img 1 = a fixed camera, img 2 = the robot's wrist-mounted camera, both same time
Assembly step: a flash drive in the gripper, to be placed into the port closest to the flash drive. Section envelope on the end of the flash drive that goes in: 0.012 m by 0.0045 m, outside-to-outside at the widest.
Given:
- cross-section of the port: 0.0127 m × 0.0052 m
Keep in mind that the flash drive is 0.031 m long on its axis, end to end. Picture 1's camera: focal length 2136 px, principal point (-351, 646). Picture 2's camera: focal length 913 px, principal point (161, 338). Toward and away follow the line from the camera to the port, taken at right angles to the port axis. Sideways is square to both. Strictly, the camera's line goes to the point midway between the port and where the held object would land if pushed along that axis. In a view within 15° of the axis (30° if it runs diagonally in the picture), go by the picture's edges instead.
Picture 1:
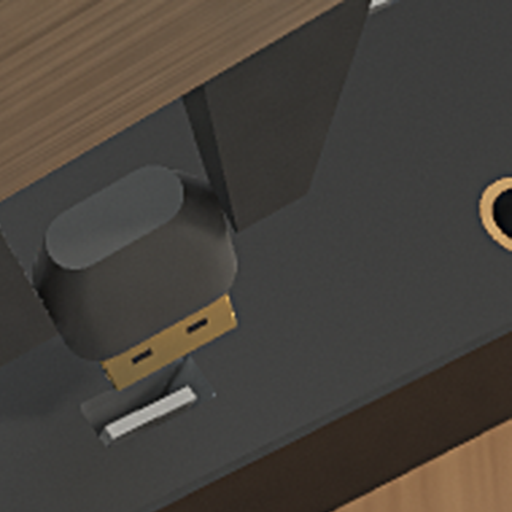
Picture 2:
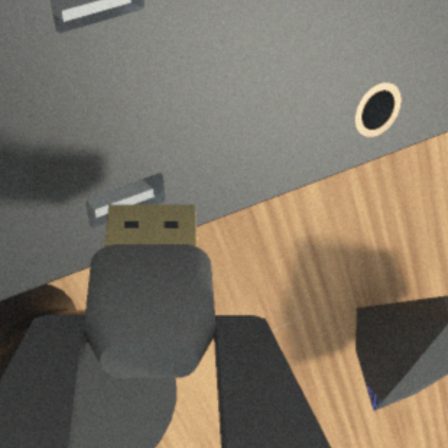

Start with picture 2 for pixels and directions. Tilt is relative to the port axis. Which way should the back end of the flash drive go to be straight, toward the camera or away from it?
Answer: Away from the camera, by 17°.

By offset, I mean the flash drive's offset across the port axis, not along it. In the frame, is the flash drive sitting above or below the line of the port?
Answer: Above

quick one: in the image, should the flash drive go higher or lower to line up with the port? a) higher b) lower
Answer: b

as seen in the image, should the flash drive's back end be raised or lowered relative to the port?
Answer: it should be raised.

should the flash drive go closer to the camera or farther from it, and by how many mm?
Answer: farther from the camera, 2 mm

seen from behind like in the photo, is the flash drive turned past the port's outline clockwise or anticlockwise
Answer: clockwise

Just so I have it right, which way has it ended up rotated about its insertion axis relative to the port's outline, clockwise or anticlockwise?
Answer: Clockwise

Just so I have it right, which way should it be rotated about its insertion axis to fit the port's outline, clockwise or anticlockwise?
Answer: Anticlockwise
